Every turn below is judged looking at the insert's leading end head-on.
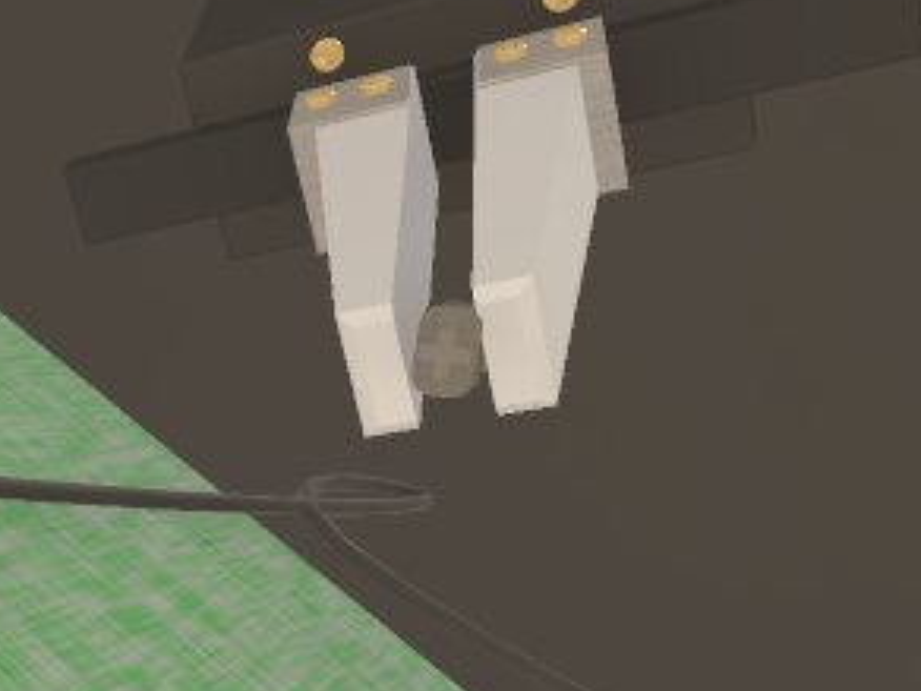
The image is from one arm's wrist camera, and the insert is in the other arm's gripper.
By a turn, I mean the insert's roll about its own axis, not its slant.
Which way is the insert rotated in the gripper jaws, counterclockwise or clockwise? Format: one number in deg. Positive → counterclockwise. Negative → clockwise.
-18
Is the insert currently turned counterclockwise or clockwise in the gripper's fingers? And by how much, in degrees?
18° clockwise
